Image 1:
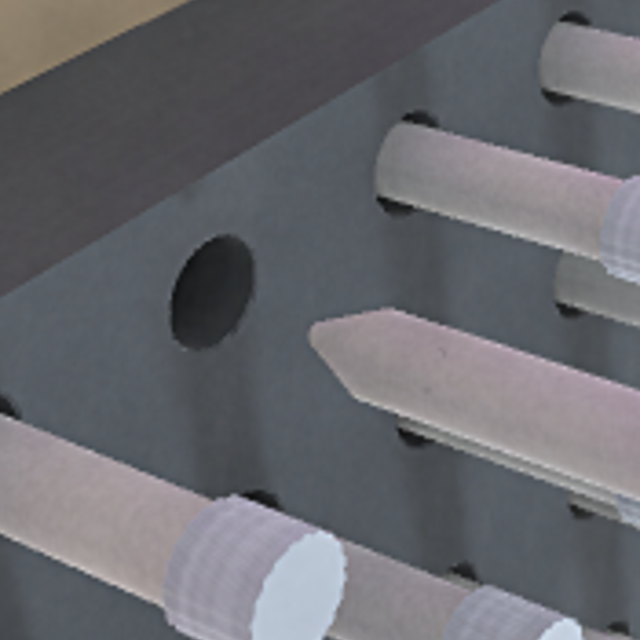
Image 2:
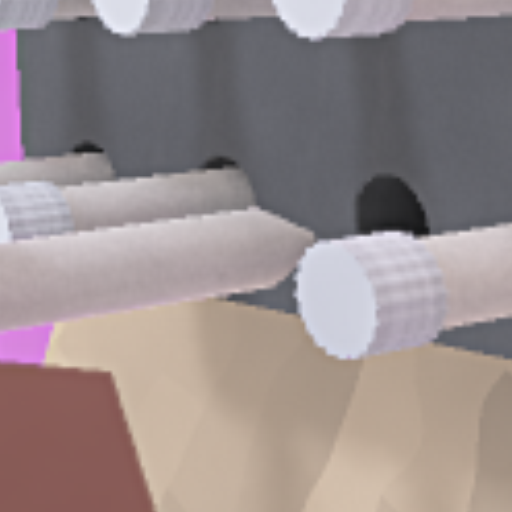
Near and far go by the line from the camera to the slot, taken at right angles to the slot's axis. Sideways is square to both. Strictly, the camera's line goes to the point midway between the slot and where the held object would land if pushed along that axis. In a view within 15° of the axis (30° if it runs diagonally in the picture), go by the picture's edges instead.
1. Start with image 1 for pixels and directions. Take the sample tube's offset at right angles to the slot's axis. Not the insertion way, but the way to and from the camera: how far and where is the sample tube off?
1 mm too close to the camera

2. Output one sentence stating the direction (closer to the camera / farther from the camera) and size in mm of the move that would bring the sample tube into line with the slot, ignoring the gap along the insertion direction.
Move it 1 mm farther from the camera.
